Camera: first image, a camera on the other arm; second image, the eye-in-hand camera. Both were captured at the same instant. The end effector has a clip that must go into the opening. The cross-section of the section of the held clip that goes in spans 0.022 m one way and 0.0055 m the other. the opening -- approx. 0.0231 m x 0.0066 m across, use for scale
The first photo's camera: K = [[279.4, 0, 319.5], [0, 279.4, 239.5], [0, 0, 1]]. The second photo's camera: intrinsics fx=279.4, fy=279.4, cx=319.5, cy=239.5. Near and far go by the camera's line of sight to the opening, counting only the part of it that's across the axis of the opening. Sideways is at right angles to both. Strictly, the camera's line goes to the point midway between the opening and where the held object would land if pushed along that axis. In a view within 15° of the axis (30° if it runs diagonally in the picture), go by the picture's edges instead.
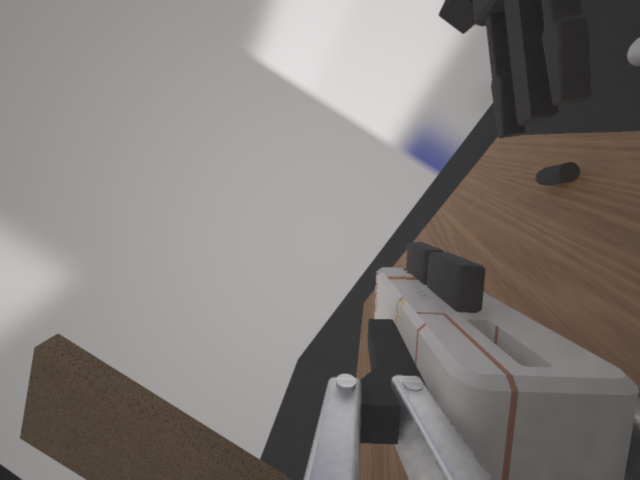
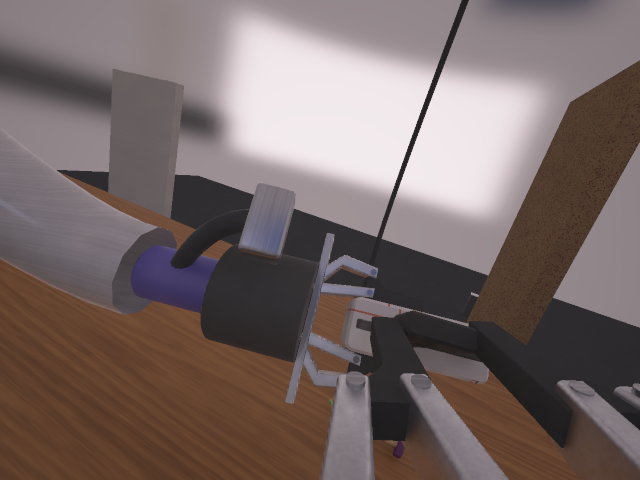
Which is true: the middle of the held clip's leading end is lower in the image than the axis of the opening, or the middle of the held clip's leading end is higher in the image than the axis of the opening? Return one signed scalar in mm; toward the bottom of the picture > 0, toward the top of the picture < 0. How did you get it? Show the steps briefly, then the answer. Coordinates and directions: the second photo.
Tip at (392, 336), opening at (373, 327)
Gap along the axis ≈ 50.1 mm
Pushed straight in, it lands at (372, 330)
Its miss has a component of 3.4 px toward the bottom of the picture
Scale that way ≈ 1.59 px/mm
Offset = 3.4 / 1.59 = 2.1 mm
Answer: 2.1
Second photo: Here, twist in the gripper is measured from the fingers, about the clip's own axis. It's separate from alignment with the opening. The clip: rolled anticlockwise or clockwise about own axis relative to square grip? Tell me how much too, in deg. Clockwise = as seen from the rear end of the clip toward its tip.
12 degrees clockwise
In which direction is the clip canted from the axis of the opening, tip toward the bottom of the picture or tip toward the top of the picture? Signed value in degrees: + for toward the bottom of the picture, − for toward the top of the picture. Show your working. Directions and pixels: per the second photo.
Tip at (392, 336)
30 mm back along its center line: (423, 333)
If it were straight, that would be at (413, 342)
The difference has a component of 8.6 px toward the top of the picture
At about 2.75 px/mm, that's 8.6 / 2.75 = 3.1 mm
Its rear end leans asin(3.1 / 30) = 6° that way, so its tip points toward the bottom of the picture
Answer: 6
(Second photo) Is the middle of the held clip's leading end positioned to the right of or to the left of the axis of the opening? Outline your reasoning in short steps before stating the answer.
Tip at (392, 336), opening at (373, 327)
Gap along the axis ≈ 50.1 mm
Pushed straight in, it lands at (372, 330)
Its miss has a component of 1.2 px to the left
Scale that way ≈ 1.51 px/mm
Offset = 1.2 / 1.51 = 0.8 mm
Answer: Left
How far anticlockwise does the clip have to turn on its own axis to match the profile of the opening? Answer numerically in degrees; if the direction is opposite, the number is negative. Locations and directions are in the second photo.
1
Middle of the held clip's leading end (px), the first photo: (537, 120)
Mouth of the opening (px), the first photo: (502, 339)
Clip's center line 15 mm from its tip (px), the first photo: (529, 51)
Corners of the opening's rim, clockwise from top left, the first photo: (465, 319), (489, 320), (555, 367), (522, 366)
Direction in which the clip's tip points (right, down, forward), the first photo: [0.11, 0.99, 0.01]
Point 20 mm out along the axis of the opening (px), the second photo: (380, 328)
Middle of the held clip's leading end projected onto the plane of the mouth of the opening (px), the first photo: (513, 340)
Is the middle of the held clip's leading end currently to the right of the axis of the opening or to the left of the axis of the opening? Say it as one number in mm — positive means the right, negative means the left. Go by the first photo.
2.0
